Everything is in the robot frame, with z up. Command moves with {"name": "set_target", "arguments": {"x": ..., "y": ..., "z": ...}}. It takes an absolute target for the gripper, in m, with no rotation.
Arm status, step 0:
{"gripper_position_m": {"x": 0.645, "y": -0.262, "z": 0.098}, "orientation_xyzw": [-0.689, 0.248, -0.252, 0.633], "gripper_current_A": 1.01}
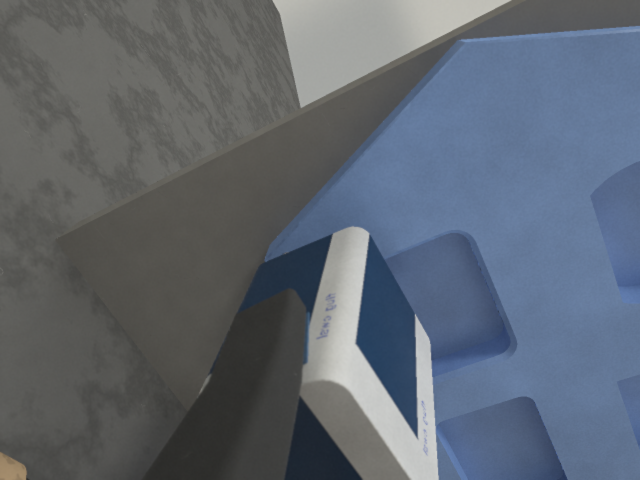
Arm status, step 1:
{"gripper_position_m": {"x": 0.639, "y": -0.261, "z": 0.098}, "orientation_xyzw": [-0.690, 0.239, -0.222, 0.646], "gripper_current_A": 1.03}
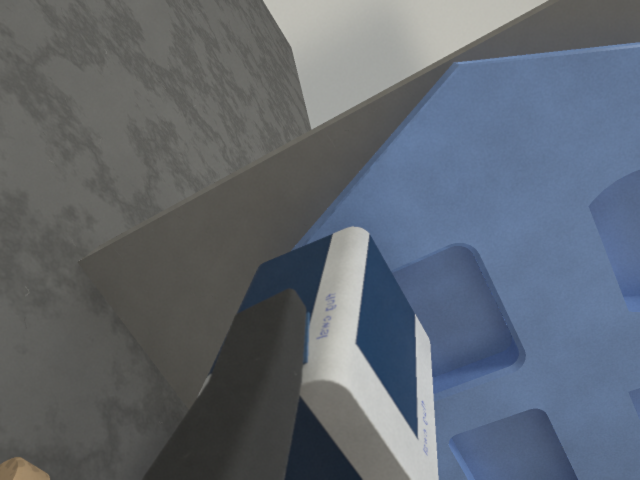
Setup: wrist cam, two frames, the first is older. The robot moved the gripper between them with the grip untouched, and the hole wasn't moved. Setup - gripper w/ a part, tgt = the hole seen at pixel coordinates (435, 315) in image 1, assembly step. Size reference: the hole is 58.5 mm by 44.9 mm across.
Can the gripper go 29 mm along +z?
{"name": "set_target", "arguments": {"x": 0.639, "y": -0.261, "z": 0.127}}
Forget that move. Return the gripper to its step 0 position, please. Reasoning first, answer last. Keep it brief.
Now at {"x": 0.639, "y": -0.261, "z": 0.098}
Move by {"x": 0.006, "y": -0.001, "z": 0.000}
x: 0.639 + 0.006 = 0.645
y: -0.261 - 0.001 = -0.262
z: 0.098 + 0.000 = 0.098
Final answer: {"name": "set_target", "arguments": {"x": 0.645, "y": -0.262, "z": 0.098}}
